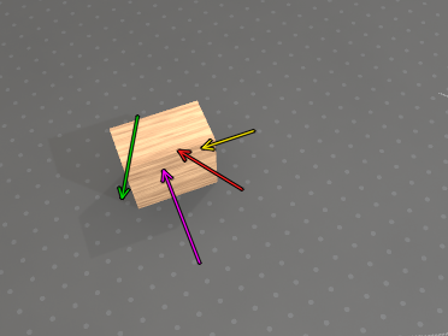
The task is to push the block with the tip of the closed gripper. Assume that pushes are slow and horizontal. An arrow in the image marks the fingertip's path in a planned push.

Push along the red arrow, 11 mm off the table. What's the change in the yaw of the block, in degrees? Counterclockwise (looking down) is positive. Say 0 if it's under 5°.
45
